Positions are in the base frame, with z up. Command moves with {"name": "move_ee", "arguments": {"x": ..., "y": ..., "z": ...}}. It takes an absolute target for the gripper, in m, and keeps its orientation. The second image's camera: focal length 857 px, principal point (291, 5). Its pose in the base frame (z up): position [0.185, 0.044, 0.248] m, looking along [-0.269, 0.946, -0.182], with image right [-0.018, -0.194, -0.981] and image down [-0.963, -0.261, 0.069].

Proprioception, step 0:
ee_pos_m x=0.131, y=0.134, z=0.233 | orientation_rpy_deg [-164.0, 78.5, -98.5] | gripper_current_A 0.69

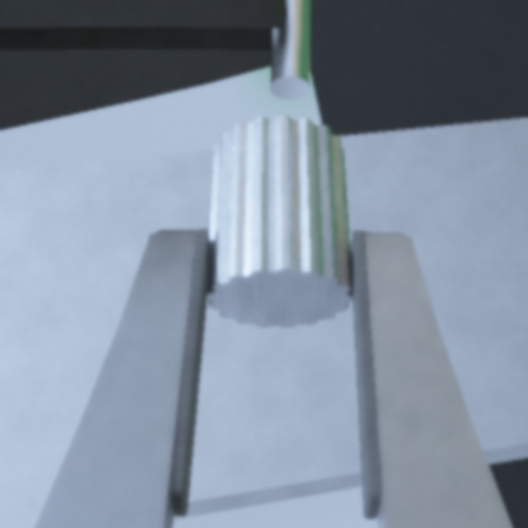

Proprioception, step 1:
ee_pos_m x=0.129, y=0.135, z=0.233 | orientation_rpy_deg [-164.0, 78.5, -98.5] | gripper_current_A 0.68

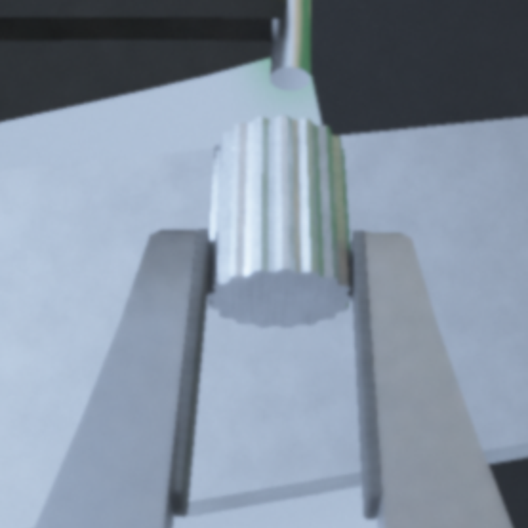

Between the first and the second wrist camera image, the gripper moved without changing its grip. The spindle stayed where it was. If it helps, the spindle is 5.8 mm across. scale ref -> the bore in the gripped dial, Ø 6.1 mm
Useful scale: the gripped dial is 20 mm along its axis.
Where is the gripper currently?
x=0.129, y=0.135, z=0.233

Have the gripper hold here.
{"name": "move_ee", "arguments": {"x": 0.129, "y": 0.135, "z": 0.233}}

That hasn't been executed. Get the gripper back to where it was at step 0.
{"name": "move_ee", "arguments": {"x": 0.131, "y": 0.134, "z": 0.233}}
